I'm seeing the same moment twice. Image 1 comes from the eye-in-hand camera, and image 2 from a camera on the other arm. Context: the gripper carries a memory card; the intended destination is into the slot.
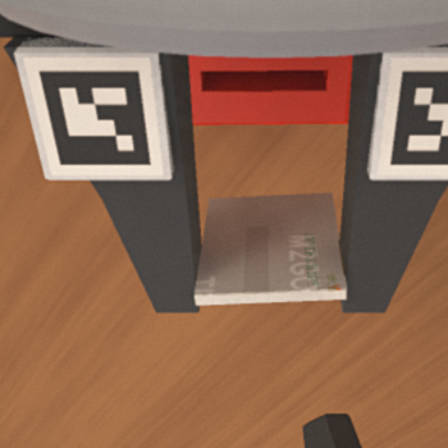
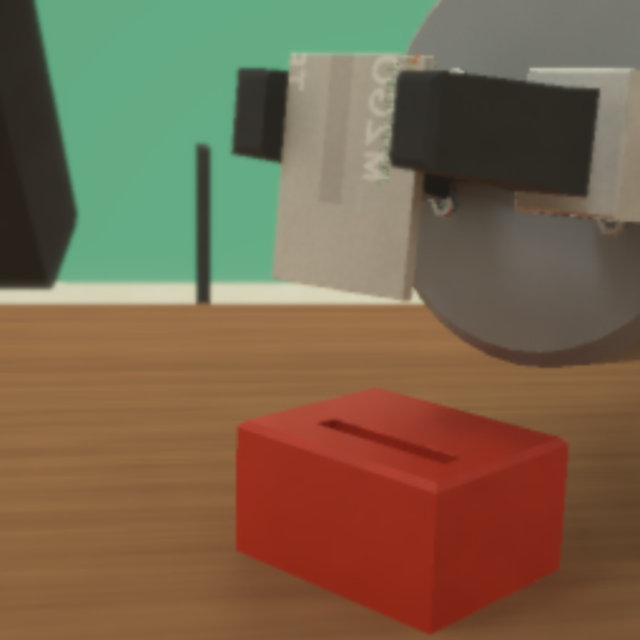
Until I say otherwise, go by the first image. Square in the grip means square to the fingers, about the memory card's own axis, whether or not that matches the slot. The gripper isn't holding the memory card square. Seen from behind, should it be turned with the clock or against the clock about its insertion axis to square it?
It should be turned with the clock.
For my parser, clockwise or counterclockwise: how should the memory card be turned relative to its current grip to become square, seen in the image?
clockwise
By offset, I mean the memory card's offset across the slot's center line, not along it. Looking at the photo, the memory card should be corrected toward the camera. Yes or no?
Yes
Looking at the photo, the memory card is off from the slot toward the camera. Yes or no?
No
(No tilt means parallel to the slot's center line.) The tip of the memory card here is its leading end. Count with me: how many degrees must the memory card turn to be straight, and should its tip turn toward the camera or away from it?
6 degrees, toward the camera.
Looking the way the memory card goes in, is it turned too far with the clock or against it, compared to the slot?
Against it
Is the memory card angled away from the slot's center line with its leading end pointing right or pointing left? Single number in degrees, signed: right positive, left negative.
1
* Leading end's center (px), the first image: (270, 199)
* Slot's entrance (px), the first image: (264, 81)
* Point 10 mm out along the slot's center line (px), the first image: (265, 104)
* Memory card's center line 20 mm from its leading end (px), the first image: (270, 256)
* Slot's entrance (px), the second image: (386, 439)
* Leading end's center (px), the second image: (339, 289)
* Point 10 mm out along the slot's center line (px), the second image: (389, 376)
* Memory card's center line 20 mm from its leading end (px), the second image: (352, 144)
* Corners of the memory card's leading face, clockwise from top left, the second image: (272, 279), (282, 279), (411, 300), (402, 301)
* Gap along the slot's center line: 24.7 mm
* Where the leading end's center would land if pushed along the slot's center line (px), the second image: (334, 458)
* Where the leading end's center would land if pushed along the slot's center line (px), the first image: (268, 135)
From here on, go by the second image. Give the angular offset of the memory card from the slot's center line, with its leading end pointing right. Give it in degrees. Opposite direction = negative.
-3
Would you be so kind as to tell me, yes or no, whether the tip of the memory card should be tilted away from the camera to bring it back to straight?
Yes
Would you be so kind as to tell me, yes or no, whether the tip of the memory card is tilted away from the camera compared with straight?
No
